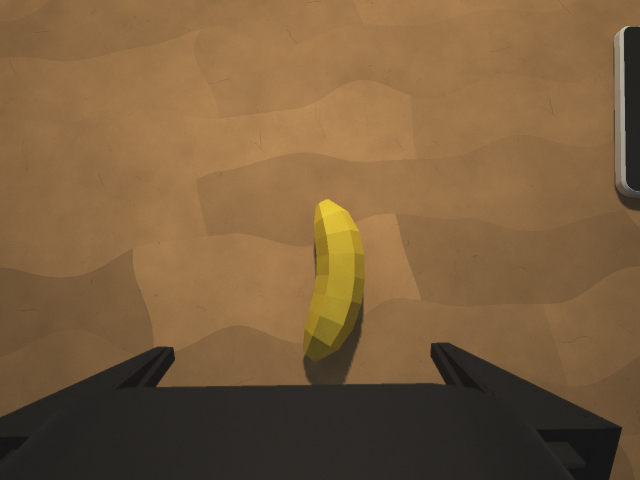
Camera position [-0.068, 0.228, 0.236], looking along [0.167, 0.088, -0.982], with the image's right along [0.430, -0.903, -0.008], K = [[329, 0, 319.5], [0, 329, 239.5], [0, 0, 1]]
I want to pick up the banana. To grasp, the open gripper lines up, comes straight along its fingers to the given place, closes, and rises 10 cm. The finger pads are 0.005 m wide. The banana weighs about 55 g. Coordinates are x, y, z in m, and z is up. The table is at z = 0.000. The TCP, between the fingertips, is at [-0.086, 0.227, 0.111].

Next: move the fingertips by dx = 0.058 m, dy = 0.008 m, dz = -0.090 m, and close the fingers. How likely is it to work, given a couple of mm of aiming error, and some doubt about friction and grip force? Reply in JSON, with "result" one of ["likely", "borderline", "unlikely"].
{"result": "borderline"}

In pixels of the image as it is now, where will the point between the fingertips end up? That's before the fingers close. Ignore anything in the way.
[337, 243]

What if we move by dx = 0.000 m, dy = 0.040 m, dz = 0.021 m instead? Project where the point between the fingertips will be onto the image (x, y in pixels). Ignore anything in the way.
[183, 302]

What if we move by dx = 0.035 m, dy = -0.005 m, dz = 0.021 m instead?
[361, 263]
